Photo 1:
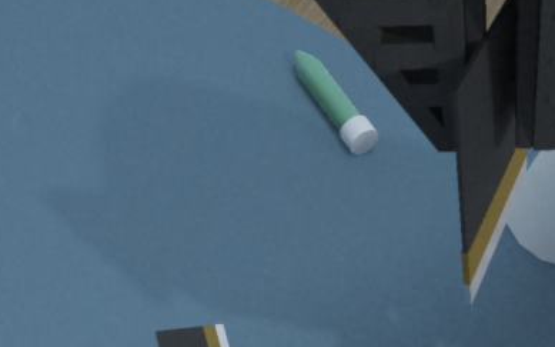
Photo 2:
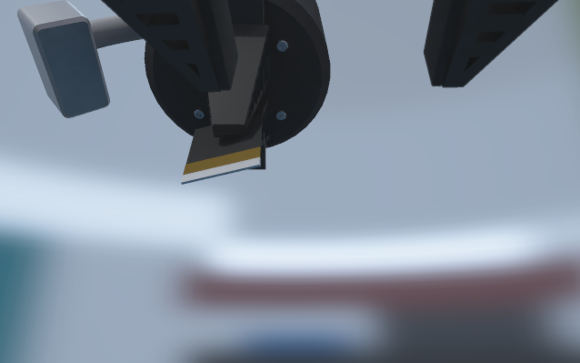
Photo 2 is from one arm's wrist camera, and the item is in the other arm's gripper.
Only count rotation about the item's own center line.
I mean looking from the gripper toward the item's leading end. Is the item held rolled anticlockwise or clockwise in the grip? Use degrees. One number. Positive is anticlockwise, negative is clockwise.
-16.9
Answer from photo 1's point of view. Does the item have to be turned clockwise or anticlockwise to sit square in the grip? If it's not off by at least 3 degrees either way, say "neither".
Anticlockwise
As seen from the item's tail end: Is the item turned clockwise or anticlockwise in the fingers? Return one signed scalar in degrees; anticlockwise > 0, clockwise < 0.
-16.9
